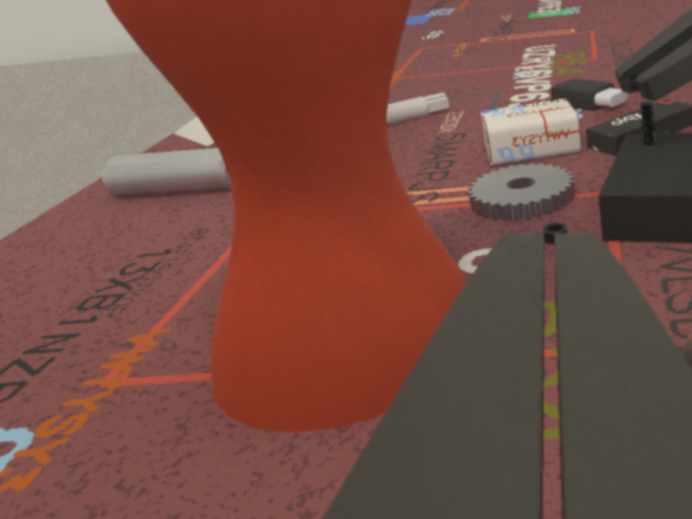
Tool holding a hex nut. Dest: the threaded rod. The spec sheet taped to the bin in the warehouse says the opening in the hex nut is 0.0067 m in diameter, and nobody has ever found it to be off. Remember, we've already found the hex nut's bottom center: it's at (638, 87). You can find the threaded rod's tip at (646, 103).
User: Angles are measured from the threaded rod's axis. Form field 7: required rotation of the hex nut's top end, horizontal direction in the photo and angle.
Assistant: Right, 12°

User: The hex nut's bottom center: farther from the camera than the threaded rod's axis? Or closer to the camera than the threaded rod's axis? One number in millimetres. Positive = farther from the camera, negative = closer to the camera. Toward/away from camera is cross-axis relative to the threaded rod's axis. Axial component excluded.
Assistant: -2

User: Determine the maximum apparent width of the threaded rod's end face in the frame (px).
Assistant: 13

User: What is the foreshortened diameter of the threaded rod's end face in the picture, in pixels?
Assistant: 4

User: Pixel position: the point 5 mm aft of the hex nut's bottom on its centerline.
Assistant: (635, 77)

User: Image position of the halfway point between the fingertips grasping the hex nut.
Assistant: (631, 87)

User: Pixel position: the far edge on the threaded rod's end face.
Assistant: (646, 101)

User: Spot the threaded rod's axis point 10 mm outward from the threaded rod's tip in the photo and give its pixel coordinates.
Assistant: (644, 81)

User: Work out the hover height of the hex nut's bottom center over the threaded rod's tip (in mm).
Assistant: 8

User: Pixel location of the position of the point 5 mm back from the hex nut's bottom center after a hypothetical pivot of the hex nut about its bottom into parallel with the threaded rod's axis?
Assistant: (637, 76)

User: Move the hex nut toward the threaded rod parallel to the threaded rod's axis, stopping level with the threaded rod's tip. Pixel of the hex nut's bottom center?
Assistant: (639, 104)

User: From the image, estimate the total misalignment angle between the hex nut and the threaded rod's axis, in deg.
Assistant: 14
